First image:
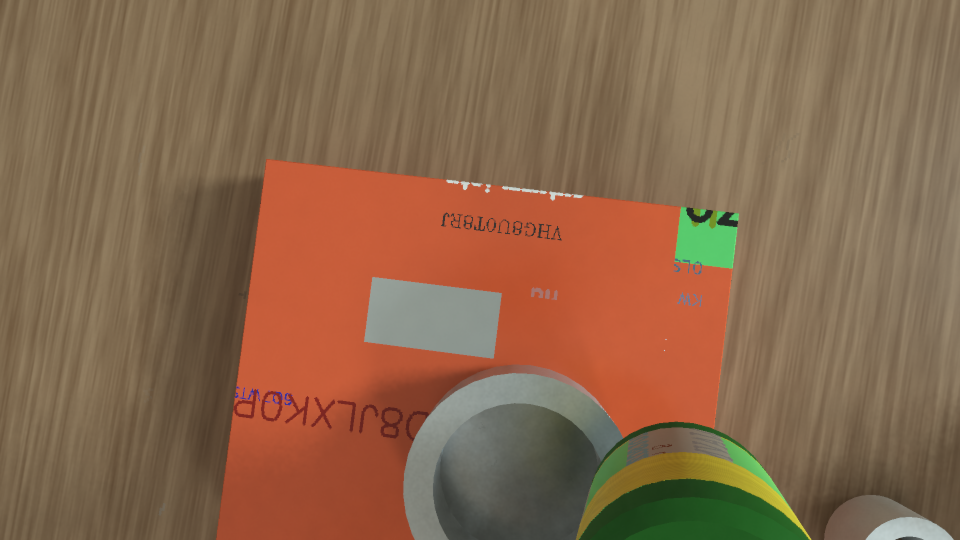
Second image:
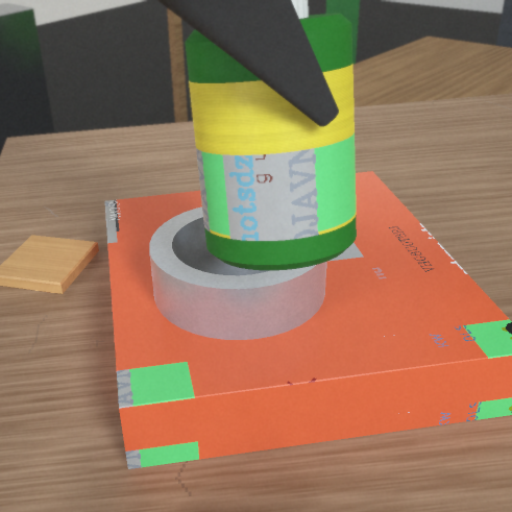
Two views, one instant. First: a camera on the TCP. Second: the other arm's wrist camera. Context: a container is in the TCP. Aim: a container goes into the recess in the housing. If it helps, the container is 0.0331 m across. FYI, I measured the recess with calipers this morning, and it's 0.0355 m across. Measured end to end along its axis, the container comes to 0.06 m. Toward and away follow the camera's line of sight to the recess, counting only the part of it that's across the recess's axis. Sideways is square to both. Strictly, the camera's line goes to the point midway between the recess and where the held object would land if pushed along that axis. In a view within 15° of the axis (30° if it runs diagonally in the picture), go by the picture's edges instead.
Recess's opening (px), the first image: [519, 490]
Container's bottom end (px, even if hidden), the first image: [681, 511]
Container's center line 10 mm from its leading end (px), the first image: [684, 531]
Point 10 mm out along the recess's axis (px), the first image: [519, 506]
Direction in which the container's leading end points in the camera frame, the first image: [0.24, 0.03, 0.97]
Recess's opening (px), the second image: [237, 240]
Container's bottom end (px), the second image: [280, 246]
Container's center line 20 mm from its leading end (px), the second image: [275, 158]
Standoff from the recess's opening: 13.5 mm
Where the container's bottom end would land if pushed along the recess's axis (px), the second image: [280, 296]
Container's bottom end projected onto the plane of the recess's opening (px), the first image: [664, 488]

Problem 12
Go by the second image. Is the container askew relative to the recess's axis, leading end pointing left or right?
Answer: Right

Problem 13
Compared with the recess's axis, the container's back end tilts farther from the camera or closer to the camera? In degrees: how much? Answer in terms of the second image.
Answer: 10° farther

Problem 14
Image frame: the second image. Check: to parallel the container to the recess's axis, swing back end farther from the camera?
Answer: No

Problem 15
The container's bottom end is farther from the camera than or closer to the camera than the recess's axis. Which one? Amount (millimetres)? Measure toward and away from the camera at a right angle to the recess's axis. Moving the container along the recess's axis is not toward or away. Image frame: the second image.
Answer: 27.4 mm closer
